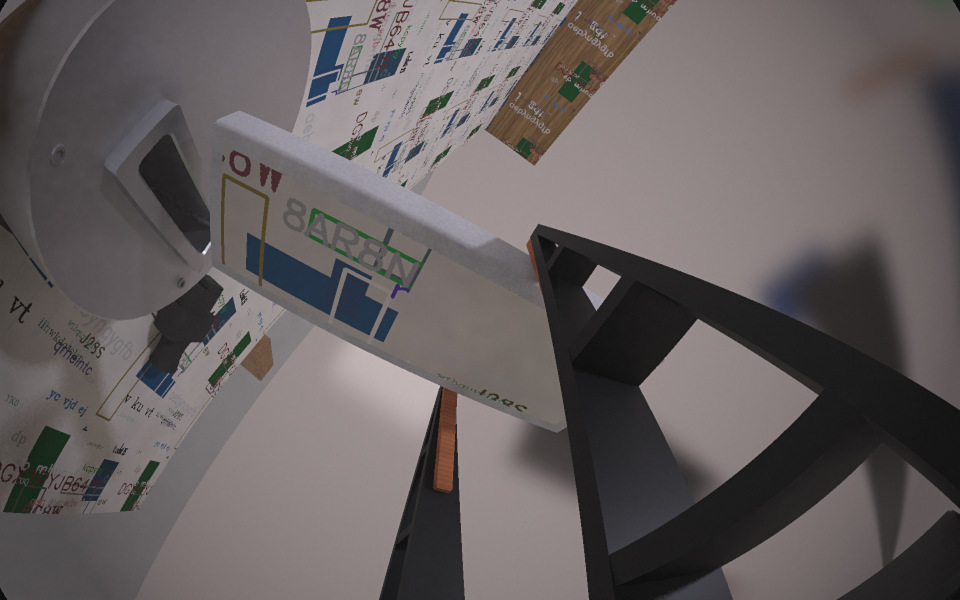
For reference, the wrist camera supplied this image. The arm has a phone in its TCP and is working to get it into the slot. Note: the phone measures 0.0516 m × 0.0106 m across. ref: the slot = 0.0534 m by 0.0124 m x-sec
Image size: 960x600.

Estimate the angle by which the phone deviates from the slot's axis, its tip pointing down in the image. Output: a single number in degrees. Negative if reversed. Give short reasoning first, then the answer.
Tip at (220, 195)
50 mm back along its center line: (361, 270)
If it were straight, that would be at (361, 270)
The difference has a component of 0.0 px up in the image
At about 3.77 px/mm, that's 0.0 / 3.77 = 0.0 mm
Its back end leans asin(0.0 / 50) = 0° that way
Final answer: 0

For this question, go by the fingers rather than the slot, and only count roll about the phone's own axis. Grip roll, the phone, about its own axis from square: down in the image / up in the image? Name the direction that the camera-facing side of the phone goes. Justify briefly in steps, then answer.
Across its tip, its midline runs from (220, 256) to (226, 116)
Square in the fingers, that would run from (210, 264) to (240, 112)
So it's rolled about 12° down in the image
Final answer: down

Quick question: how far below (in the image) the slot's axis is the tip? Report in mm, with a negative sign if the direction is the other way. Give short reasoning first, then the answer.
Tip at (220, 195), slot at (186, 204)
Gap along the axis ≈ 10.7 mm
Pushed straight in, it lands at (197, 182)
Its miss has a component of 24.5 px up in the image
Scale that way ≈ 3.35 px/mm
Offset = 24.5 / 3.35 = 7.3 mm
Final answer: -7.3

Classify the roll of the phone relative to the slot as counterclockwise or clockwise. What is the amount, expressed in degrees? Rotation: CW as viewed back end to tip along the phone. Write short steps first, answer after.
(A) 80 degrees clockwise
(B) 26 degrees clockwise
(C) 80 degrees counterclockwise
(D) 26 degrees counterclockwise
Across its tip, its midline runs from (220, 256) to (226, 116)
Matched to the slot, that would run from (239, 234) to (195, 139)
So it's rolled about 26° clockwise
Final answer: B

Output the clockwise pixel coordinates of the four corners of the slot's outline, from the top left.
(170, 131), (220, 229), (202, 256), (137, 168)

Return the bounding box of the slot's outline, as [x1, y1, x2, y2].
[137, 131, 220, 256]

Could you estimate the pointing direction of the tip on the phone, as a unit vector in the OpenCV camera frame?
[-0.87, -0.45, -0.21]

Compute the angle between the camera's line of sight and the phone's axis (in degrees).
56 degrees

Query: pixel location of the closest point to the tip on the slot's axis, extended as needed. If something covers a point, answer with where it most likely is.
(208, 218)
